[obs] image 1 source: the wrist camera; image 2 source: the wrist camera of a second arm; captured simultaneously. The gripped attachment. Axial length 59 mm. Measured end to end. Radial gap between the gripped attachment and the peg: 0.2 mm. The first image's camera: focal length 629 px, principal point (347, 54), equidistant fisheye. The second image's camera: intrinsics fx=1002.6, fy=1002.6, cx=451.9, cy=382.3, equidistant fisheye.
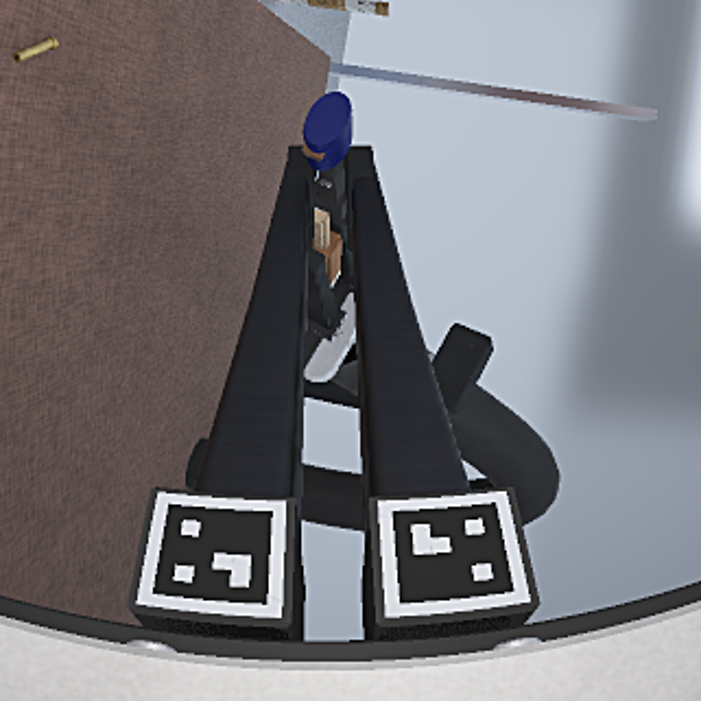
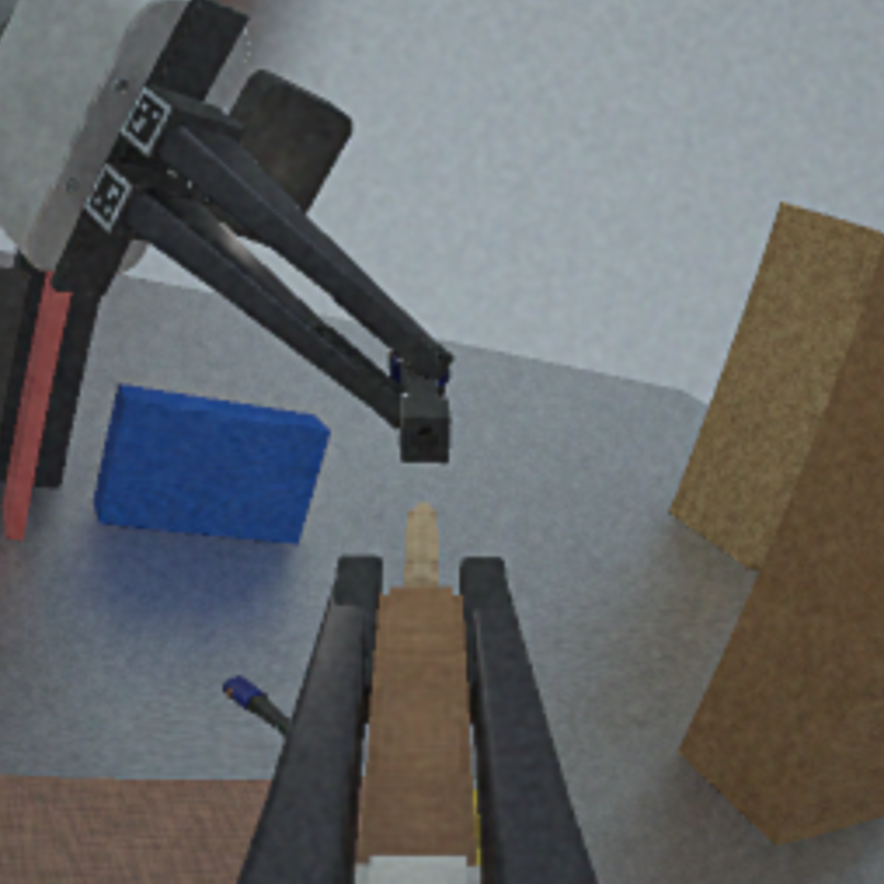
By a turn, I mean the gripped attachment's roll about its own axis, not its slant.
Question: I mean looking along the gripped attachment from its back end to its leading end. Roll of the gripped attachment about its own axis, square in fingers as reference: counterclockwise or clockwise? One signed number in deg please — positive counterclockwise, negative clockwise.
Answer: -27.4

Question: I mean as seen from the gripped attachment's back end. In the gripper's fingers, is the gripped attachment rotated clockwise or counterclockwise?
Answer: Clockwise
